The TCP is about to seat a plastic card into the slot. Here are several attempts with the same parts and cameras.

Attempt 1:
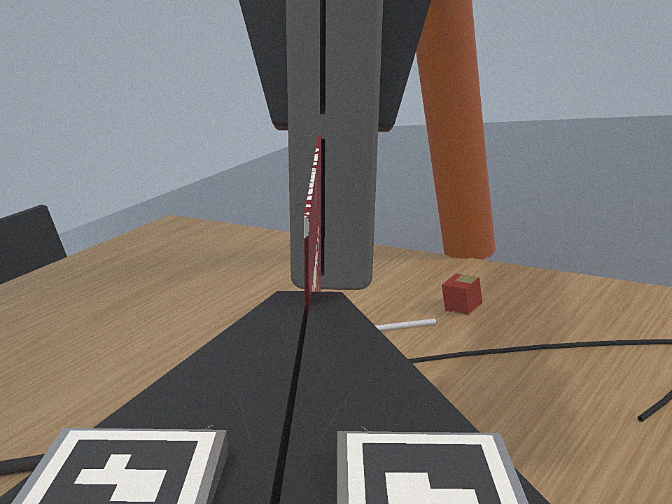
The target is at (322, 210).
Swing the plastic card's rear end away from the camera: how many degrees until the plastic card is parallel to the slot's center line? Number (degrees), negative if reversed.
0
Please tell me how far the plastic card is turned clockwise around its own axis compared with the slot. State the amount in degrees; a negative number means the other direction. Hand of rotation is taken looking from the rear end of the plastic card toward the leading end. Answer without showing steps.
0
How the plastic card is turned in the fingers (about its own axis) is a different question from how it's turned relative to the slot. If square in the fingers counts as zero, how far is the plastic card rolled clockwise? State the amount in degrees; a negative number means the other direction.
0
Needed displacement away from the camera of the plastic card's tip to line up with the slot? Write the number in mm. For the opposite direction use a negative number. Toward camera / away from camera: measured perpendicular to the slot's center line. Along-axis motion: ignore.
6.1
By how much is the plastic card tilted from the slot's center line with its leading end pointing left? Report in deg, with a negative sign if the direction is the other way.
0
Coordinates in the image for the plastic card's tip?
(319, 214)

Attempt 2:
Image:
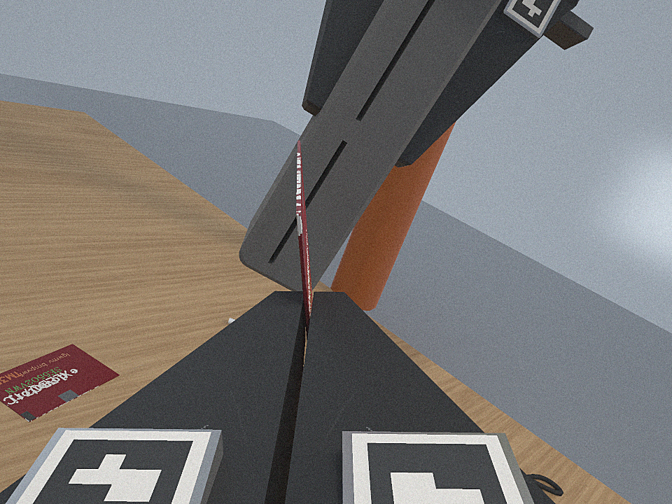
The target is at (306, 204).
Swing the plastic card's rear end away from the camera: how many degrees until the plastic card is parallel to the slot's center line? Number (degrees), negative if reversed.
1
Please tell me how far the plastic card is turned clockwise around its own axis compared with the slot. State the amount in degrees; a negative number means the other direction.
-35
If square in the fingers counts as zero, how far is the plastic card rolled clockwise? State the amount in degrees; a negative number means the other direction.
-4
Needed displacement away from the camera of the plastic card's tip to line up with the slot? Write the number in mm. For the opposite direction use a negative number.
0.2
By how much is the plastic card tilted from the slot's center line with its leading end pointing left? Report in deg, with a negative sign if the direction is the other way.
2
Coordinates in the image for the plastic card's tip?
(305, 219)

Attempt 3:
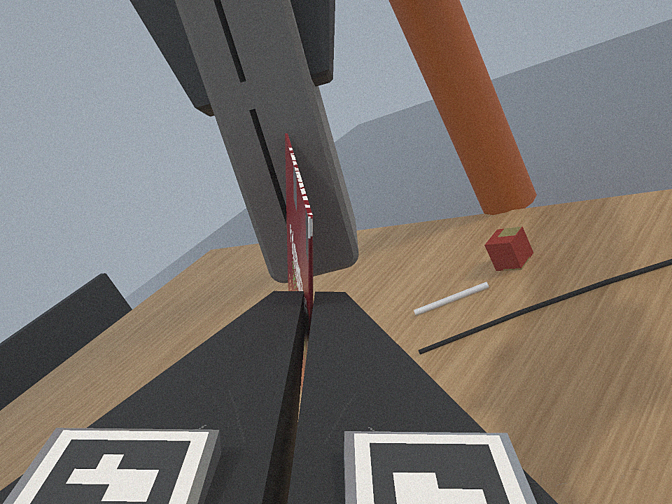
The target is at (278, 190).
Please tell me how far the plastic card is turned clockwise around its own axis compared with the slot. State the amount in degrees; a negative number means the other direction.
16
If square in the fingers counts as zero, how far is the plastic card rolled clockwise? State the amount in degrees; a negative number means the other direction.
0
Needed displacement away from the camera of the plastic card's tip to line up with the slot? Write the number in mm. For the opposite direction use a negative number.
-6.5
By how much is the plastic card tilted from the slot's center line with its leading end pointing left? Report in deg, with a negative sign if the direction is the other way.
7
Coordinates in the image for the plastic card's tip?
(287, 213)

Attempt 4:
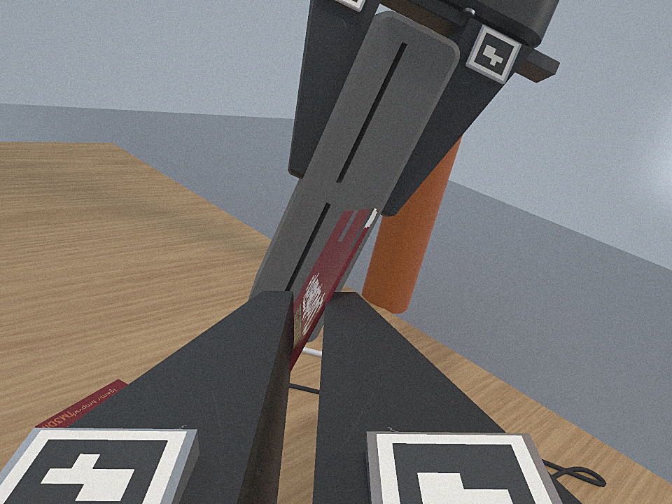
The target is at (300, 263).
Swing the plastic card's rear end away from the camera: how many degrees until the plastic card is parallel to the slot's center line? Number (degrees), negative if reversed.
18
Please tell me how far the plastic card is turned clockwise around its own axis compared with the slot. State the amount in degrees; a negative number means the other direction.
4
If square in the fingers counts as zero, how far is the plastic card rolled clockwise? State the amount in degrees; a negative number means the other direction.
28
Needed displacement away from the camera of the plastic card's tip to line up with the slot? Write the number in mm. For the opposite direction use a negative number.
6.8
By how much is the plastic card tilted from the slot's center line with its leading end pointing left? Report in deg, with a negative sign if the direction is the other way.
1
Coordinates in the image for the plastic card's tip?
(307, 280)

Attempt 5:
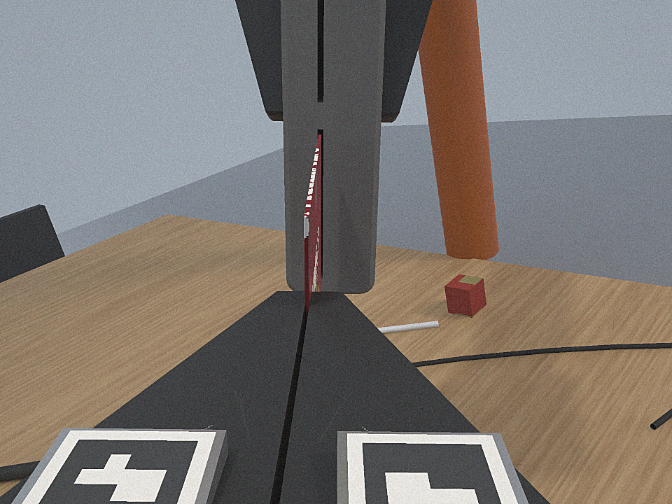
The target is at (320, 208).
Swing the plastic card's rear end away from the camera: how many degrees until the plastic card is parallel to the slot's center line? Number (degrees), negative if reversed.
0
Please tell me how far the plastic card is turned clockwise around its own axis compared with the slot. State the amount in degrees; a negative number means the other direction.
0
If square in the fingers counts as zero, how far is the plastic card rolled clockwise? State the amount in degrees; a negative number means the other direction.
0
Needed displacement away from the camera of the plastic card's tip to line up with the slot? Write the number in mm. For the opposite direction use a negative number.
0.0
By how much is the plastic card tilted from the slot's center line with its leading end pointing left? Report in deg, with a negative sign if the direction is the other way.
0
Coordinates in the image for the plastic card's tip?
(319, 214)

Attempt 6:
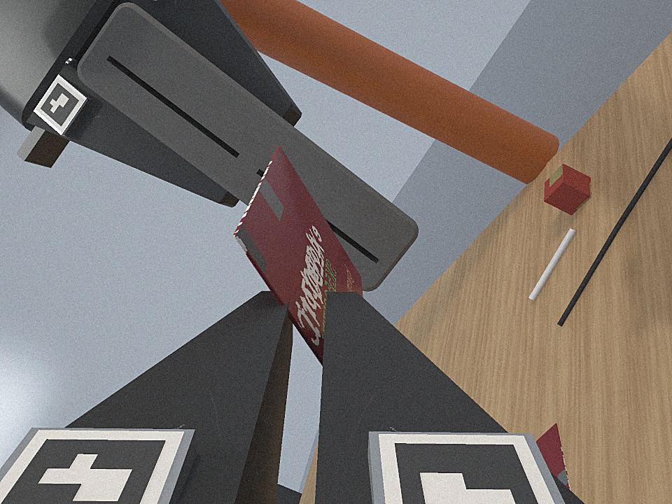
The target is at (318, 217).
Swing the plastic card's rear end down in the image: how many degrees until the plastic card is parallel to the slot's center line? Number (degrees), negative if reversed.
-12
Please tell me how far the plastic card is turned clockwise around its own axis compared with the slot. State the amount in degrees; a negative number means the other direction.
22
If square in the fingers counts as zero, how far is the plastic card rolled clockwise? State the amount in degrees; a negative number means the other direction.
-31
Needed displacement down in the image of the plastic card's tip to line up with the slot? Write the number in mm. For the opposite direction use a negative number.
2.4
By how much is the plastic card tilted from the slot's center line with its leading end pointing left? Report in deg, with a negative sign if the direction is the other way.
-2
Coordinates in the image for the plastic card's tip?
(321, 214)

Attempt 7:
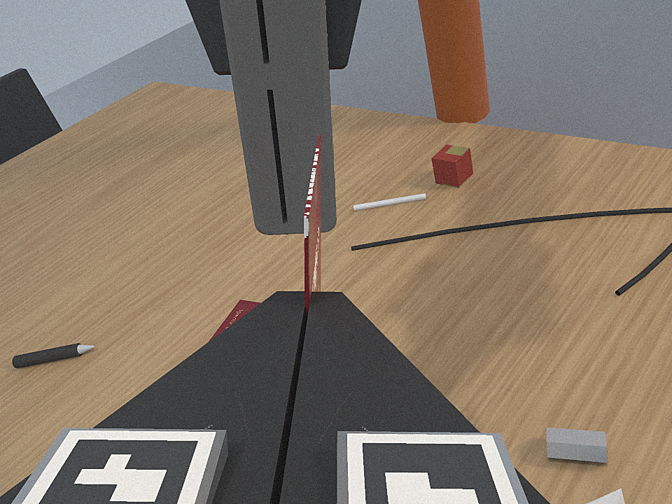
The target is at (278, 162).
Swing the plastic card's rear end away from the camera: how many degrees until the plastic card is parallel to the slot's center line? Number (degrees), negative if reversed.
15
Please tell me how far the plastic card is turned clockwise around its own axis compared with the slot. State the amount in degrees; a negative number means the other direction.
3
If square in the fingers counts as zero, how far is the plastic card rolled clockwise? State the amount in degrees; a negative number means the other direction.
0
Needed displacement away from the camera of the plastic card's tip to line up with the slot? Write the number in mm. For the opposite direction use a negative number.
-5.1
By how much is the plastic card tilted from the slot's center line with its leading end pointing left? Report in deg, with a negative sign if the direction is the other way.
-3
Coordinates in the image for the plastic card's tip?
(319, 214)

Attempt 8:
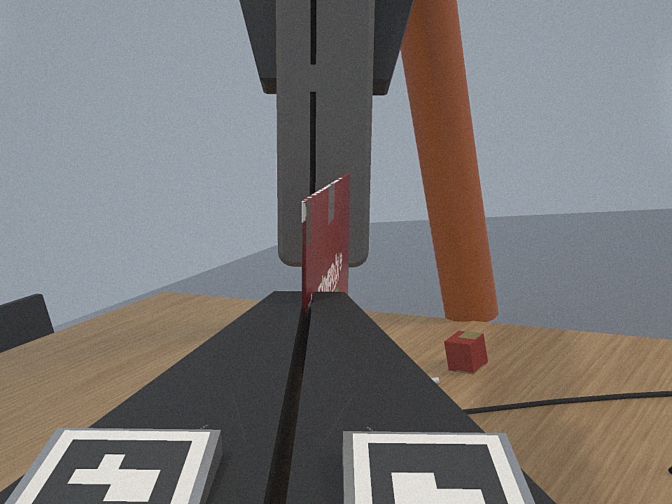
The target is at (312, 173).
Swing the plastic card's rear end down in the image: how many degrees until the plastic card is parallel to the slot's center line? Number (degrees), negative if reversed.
0
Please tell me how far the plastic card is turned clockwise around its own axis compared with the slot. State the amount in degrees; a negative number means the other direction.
0
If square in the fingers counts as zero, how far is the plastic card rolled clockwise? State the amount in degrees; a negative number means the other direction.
0
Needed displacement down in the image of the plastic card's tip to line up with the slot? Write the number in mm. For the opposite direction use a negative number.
-26.5
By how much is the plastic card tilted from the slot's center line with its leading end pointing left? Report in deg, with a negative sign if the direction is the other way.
-7
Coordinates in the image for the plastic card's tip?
(347, 252)
